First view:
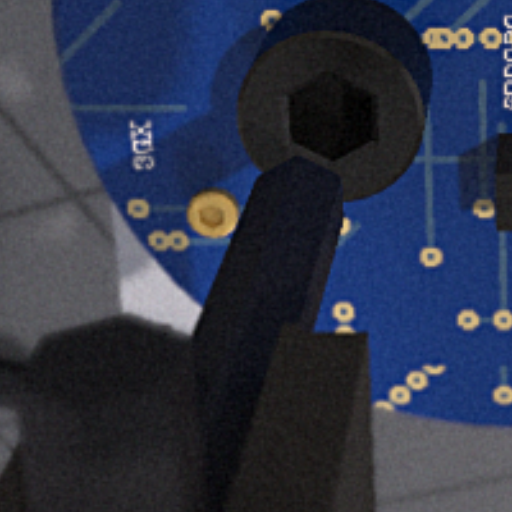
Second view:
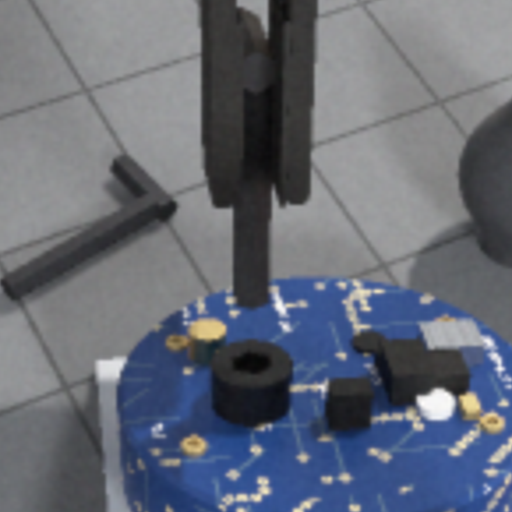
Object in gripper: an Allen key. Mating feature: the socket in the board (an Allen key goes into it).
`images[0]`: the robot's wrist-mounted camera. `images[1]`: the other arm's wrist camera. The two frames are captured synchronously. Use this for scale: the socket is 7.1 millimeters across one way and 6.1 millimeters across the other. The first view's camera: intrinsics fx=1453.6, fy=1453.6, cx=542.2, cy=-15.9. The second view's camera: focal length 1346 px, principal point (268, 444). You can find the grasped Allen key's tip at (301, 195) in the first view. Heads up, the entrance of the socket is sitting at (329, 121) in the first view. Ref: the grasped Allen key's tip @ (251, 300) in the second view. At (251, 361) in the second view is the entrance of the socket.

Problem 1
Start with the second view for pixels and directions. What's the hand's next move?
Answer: It's lined up and straight, so guide it straight in.
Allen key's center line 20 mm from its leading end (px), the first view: (241, 371)
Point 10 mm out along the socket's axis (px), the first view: (308, 182)
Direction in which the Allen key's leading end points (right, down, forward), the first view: [0.00, -0.32, 0.95]
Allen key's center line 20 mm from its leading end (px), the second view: (252, 190)
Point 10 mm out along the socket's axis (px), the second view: (252, 310)
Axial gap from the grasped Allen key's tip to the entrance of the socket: 11.9 mm
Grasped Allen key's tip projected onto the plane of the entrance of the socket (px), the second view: (250, 361)
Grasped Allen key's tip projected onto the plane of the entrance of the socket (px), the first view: (327, 120)
